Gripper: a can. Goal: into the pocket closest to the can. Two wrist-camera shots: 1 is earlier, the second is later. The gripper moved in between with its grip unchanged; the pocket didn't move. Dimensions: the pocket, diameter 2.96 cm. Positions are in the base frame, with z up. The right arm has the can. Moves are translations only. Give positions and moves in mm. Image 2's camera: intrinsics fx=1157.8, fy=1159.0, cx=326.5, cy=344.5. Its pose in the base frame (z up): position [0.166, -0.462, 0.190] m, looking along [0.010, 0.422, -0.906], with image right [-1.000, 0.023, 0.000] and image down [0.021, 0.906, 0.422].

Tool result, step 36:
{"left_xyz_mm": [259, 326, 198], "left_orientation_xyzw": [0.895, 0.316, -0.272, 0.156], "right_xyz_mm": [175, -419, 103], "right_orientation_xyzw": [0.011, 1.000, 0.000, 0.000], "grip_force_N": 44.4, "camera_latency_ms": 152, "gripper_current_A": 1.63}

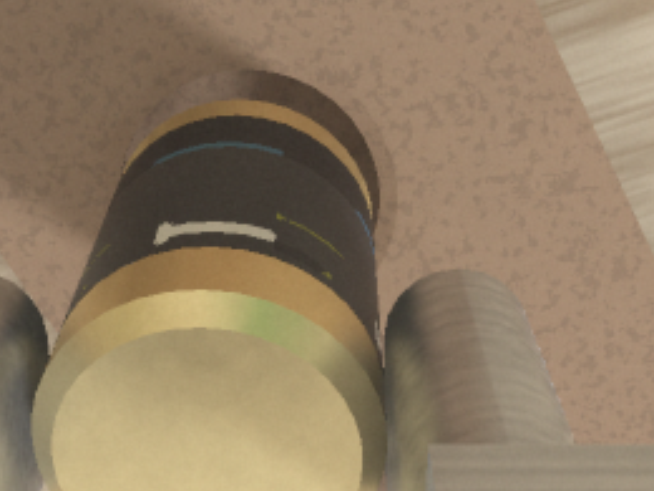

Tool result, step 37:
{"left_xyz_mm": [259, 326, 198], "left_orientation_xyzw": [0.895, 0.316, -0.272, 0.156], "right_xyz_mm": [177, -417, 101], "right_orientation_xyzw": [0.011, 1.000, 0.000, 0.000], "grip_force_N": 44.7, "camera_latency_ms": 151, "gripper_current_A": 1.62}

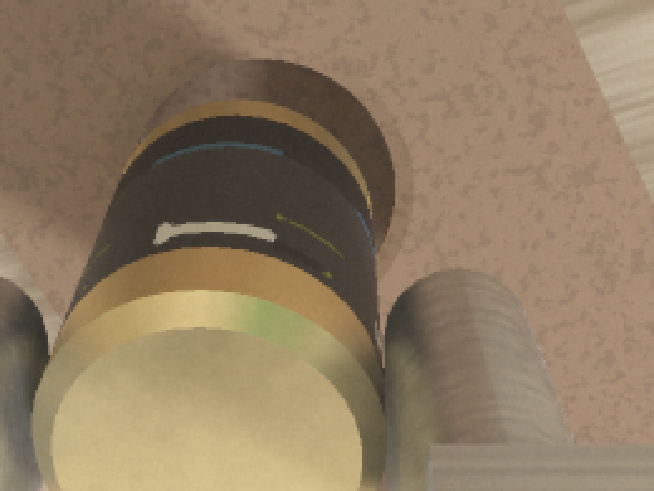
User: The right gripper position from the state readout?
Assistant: [177, -417, 101]
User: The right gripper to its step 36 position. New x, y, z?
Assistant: [175, -419, 103]
